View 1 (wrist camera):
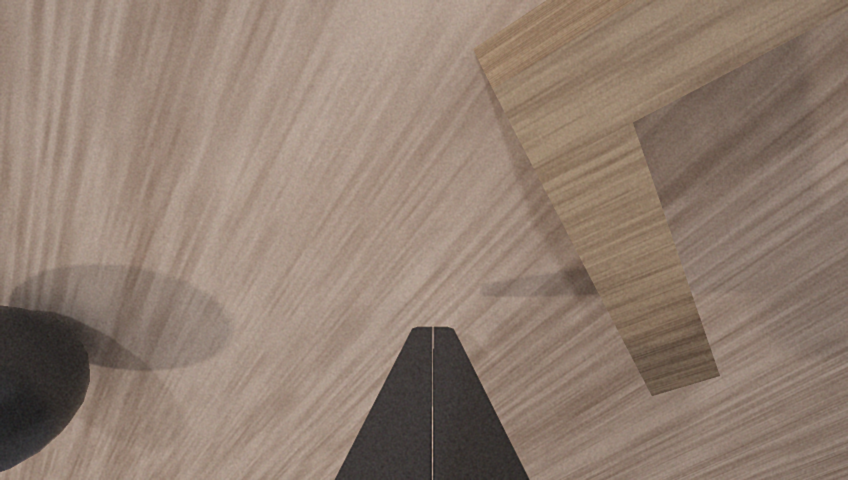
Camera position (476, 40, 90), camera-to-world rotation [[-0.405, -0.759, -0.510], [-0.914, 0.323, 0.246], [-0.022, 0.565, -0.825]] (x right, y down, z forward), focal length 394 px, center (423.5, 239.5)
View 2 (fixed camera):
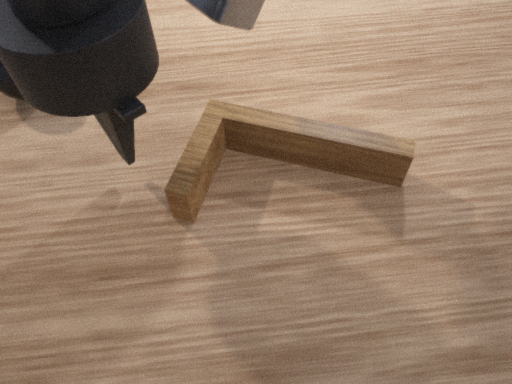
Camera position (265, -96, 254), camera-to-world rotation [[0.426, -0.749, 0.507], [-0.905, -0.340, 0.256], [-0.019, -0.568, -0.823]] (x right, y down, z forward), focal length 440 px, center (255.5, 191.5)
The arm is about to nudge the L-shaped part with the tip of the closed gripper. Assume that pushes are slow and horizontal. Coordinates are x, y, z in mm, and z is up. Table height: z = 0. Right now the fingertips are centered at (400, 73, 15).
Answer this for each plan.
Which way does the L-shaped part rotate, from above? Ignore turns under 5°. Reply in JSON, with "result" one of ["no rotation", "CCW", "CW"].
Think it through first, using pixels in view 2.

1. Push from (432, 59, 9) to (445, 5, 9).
Center of mass: (271, 150)
Path: (170, 139) to (242, 151)
Looking along the push, its line passes 1 mm left of the center of mass.
That leaves almost no lever to turn it.
Answer: {"result": "no rotation"}
